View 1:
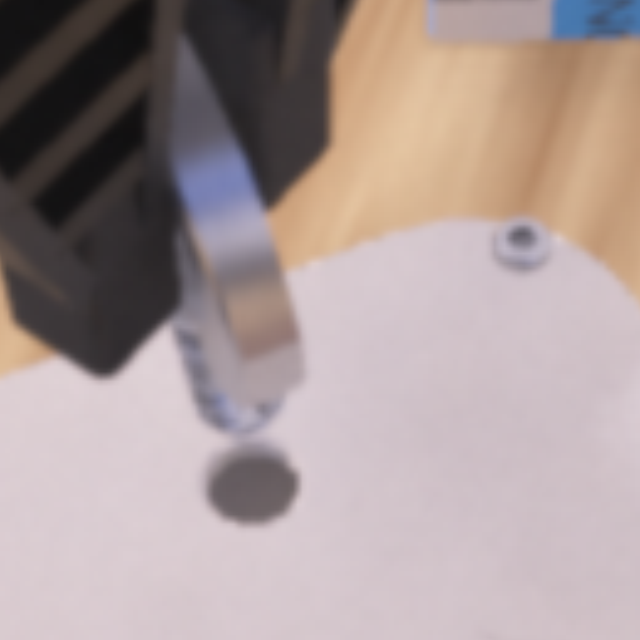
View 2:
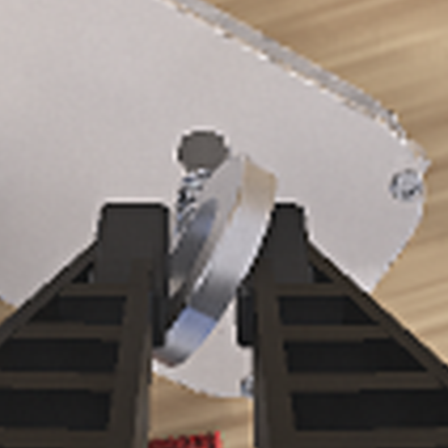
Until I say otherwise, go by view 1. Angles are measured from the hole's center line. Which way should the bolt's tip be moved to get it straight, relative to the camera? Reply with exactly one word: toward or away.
away
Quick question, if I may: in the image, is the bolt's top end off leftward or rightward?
It is off 3° leftward.
